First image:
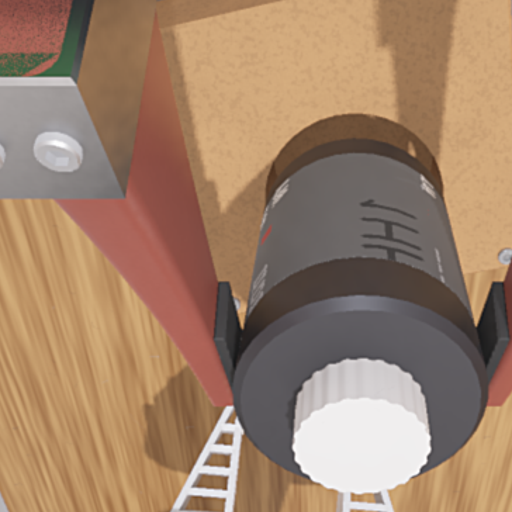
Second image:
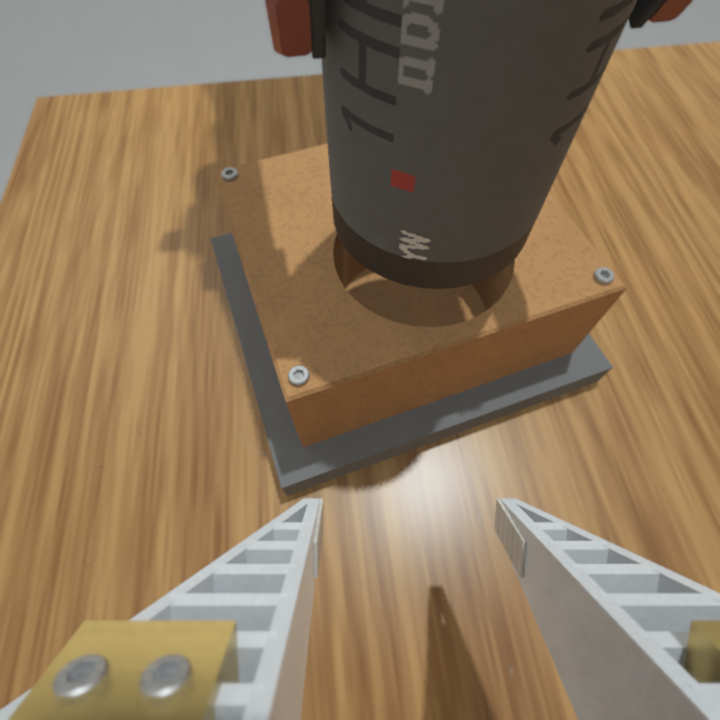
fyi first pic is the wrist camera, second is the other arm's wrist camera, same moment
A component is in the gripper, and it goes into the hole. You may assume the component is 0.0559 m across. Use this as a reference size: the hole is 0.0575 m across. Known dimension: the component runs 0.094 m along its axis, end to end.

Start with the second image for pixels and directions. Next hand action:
It's lined up and straight, so slide it straight in.
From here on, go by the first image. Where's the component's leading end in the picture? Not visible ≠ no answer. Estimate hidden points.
[355, 225]
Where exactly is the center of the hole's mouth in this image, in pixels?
[354, 203]
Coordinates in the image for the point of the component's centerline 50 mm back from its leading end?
[357, 321]
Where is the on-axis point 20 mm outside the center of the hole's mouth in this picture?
[355, 233]
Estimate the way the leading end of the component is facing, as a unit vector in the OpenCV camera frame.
[0.00, -0.65, 0.76]
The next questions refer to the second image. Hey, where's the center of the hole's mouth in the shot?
[423, 250]
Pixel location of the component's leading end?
[429, 215]
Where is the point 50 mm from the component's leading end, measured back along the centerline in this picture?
[464, 19]
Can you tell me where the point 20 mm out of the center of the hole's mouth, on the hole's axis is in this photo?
[431, 201]
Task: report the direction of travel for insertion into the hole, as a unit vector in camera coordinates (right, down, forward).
[0.01, 0.47, 0.88]
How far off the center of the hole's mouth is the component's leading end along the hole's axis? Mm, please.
14.9 mm
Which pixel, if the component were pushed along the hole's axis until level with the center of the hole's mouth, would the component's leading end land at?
[423, 250]
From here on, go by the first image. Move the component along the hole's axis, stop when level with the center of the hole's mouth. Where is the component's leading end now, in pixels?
[354, 203]
